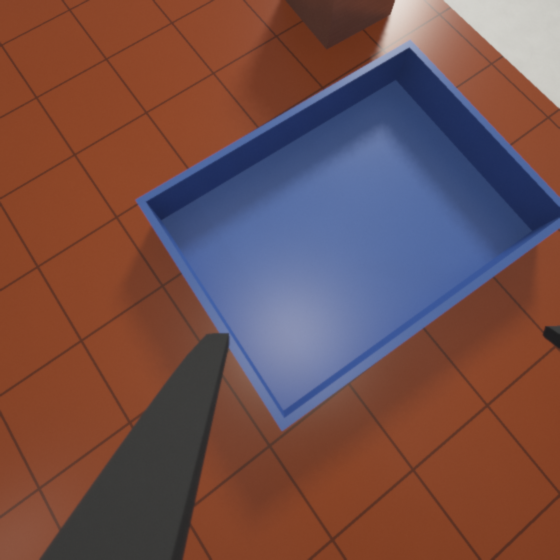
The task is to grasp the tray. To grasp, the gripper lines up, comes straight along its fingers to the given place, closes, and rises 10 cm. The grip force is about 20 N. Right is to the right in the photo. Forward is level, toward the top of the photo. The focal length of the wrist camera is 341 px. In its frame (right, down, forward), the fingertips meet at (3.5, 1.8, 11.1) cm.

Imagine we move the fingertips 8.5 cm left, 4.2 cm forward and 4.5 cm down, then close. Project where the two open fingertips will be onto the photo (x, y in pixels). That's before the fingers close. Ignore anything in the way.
(69, 255) and (282, 251)

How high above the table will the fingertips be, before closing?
3.4 cm

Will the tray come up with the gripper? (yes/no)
no

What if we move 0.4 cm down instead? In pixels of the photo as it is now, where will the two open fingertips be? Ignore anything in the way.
(231, 338) and (535, 331)

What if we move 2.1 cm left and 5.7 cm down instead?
(203, 345) and (413, 340)
